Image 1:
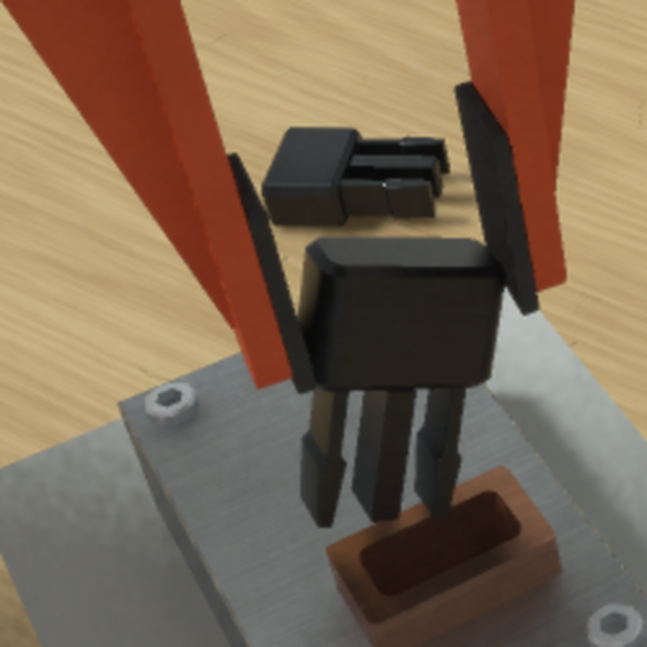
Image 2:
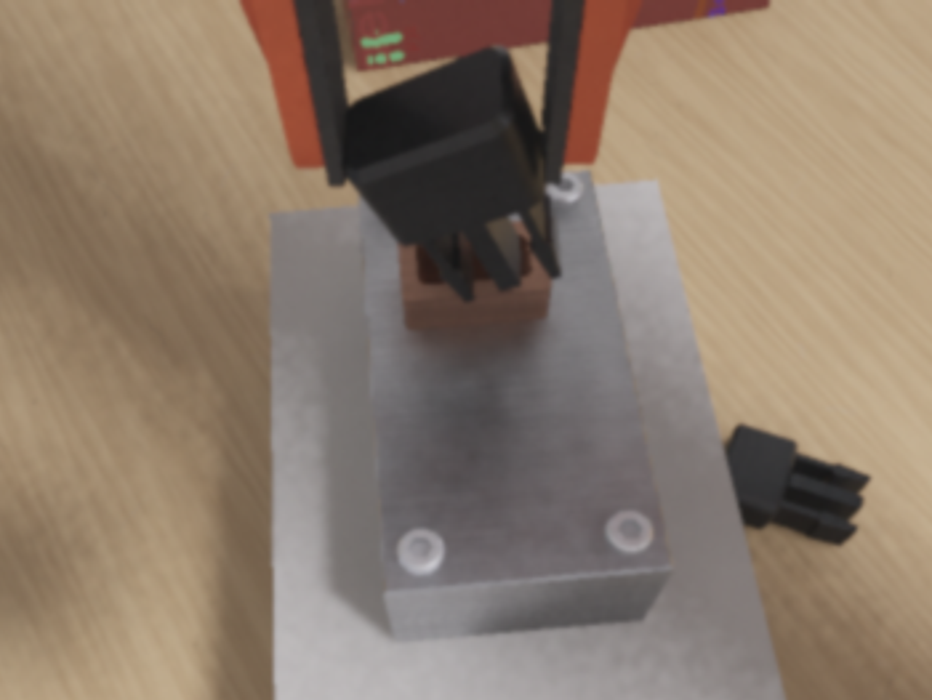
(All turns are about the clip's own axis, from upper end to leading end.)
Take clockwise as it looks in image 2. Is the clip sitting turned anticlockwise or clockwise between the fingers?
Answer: Anticlockwise
